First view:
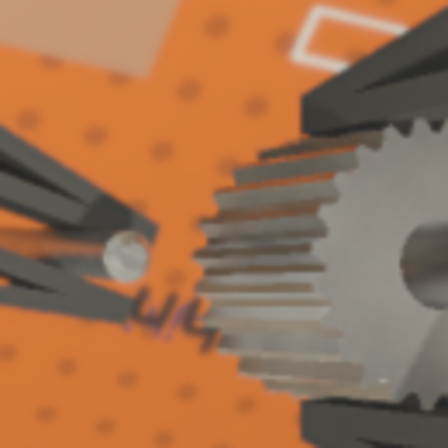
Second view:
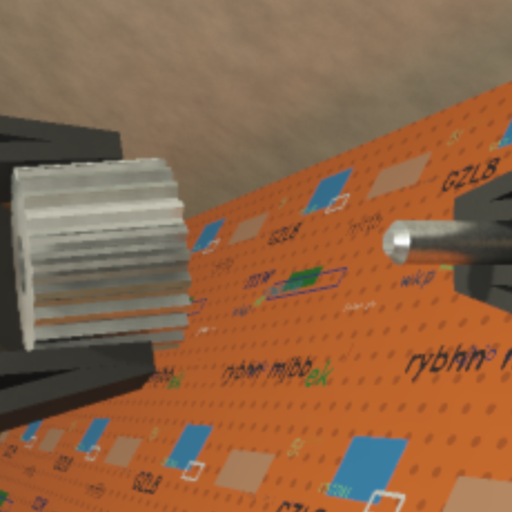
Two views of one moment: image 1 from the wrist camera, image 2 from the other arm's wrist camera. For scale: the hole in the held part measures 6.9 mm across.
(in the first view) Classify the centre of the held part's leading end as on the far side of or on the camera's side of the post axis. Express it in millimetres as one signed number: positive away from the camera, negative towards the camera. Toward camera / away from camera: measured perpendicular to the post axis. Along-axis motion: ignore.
+4
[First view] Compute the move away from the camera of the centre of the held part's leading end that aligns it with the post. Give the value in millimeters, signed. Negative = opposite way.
-4
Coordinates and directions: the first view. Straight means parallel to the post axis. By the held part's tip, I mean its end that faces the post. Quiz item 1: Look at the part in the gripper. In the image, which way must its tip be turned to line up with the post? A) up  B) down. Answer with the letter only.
A
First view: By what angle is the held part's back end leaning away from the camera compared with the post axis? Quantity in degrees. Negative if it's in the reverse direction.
+4.0
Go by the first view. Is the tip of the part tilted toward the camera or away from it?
toward
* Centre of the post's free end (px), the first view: [133, 257]
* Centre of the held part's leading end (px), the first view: [307, 268]
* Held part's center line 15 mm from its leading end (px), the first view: [423, 264]
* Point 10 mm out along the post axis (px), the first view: [176, 260]
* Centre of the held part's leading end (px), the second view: [165, 253]
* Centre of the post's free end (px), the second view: [388, 242]
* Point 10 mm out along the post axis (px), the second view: [309, 242]
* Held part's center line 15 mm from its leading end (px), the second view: [37, 264]
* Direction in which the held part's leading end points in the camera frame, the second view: [0.98, -0.08, 0.16]
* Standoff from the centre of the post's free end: 26 mm
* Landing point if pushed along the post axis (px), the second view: [371, 254]
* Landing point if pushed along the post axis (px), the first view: [172, 258]
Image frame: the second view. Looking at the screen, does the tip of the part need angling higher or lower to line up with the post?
Lower
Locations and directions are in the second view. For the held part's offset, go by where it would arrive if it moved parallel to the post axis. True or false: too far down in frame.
True
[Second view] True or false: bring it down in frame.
False
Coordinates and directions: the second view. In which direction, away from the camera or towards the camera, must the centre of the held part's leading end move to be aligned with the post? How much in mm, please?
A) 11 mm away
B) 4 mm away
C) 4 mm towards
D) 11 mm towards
C
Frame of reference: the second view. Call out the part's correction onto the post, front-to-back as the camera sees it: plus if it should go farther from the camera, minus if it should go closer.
-4 mm
